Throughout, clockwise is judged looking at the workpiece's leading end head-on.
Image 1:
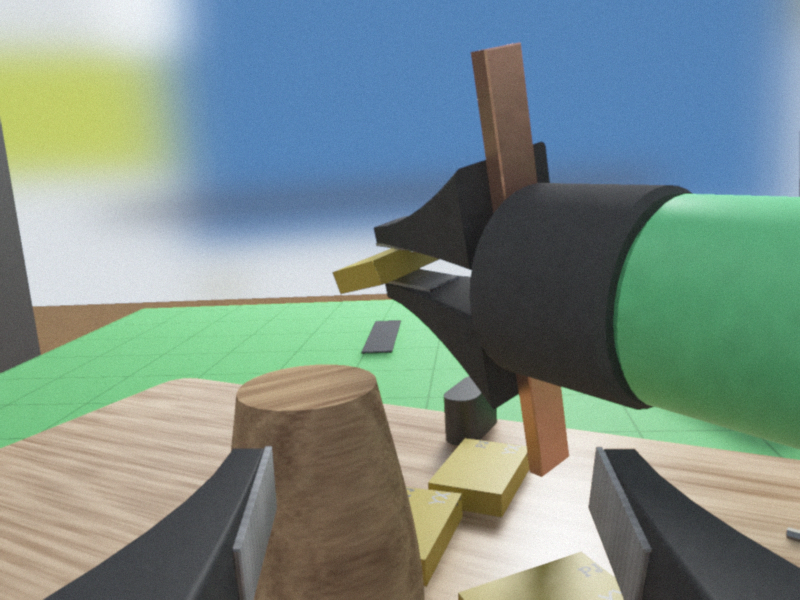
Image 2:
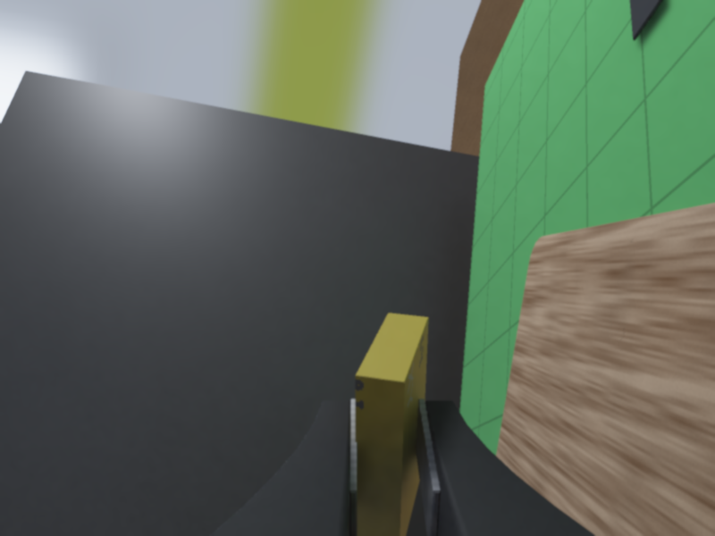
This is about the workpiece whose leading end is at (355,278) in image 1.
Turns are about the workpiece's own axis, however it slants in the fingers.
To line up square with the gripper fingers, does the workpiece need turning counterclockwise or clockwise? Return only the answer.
Clockwise
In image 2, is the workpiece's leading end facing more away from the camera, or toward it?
Away
